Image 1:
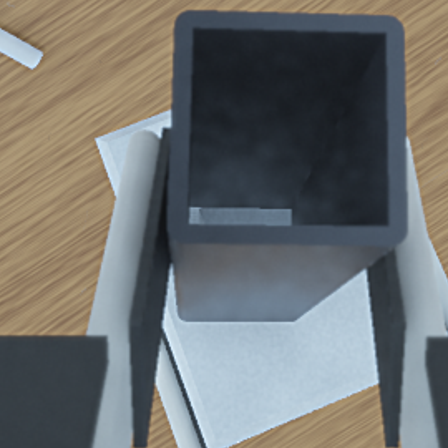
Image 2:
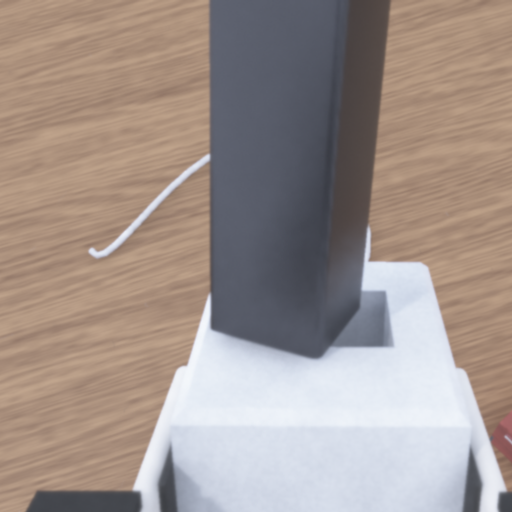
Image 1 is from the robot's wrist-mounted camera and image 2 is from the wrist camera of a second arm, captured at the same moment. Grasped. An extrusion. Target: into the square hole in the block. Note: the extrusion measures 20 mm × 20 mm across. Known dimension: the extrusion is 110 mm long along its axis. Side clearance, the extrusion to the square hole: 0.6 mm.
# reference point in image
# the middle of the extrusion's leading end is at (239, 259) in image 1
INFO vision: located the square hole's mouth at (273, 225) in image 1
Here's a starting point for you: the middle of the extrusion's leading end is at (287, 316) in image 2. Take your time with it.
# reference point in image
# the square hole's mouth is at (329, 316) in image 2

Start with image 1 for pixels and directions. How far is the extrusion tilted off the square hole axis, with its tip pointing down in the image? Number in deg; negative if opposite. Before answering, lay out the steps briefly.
Tip at (239, 259)
50 mm back along its center line: (254, 219)
If it were straight, that would be at (227, 211)
The difference has a component of 7.3 px down in the image
At about 7.81 px/mm, that's 7.3 / 7.81 = 0.9 mm
Its tail end leans asin(0.9 / 50) = 1° that way, so its tip points up in the image
So: -1
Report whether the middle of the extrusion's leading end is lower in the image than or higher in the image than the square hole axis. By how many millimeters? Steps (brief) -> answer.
Tip at (239, 259), square hole at (273, 225)
Gap along the axis ≈ 1.7 mm
Pushed straight in, it lands at (240, 260)
Its miss has a component of 35.0 px down in the image
Scale that way ≈ 6.05 px/mm
Offset = 35.0 / 6.05 = 5.8 mm
So: 5.8 mm lower
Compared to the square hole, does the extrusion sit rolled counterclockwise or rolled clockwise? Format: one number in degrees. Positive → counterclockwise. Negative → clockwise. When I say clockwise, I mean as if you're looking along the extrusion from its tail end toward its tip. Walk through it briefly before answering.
Across its tip, its midline runs from (178, 258) to (300, 260)
Matched to the square hole, that would run from (182, 282) to (296, 237)
So it's rolled about 22° clockwise
So: -22
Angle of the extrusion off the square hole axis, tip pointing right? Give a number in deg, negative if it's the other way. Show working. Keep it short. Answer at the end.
Tip at (239, 259)
50 mm back along its center line: (254, 219)
If it were straight, that would be at (227, 211)
The difference has a component of 26.9 px right
At about 7.82 px/mm, that's 26.9 / 7.82 = 3.4 mm
Its tail end leans asin(3.4 / 50) = 4° that way, so its tip points left
So: -4
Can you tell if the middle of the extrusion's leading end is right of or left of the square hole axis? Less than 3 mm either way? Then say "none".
Left
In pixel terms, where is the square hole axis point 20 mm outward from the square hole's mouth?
(272, 206)
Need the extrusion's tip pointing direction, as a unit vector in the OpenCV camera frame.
[-0.10, 0.28, 0.95]
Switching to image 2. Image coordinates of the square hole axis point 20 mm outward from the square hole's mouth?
(331, 209)
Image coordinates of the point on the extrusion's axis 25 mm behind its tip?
(294, 178)
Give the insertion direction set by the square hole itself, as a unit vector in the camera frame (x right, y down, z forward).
[-0.02, 0.90, 0.44]
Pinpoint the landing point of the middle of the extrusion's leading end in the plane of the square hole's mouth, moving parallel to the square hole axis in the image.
(287, 325)
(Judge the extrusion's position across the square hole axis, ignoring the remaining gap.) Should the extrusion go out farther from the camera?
Yes
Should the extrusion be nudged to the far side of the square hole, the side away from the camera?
Yes
